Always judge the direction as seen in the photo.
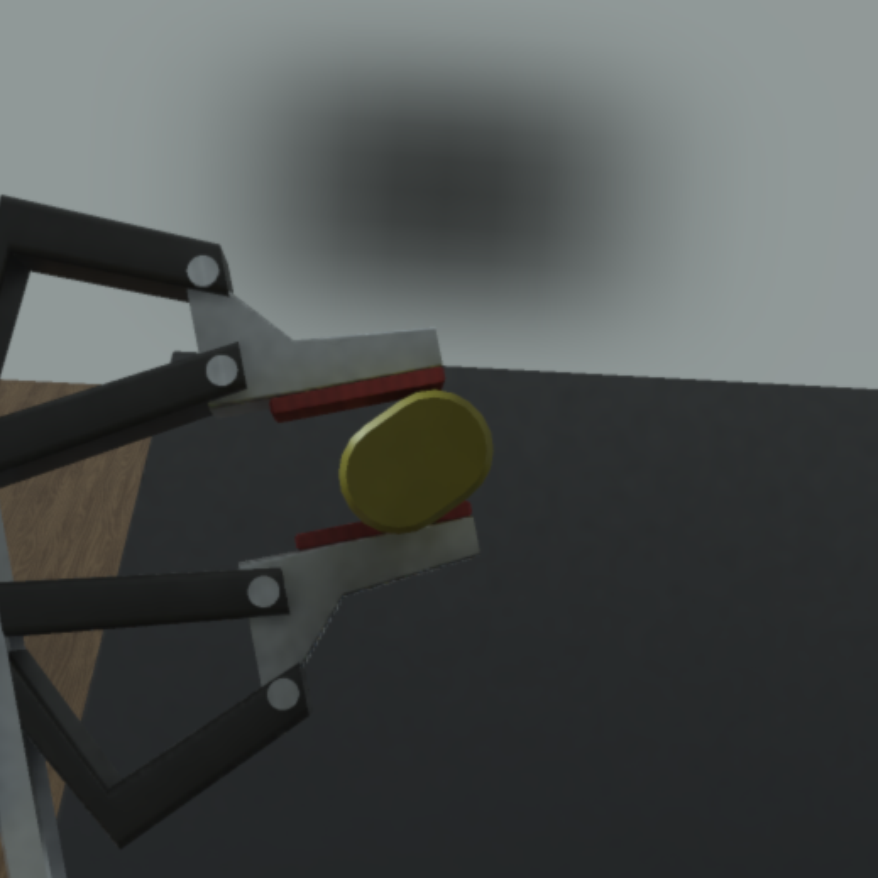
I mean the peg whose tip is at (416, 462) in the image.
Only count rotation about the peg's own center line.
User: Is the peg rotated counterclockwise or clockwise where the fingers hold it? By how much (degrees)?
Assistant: 24° counterclockwise
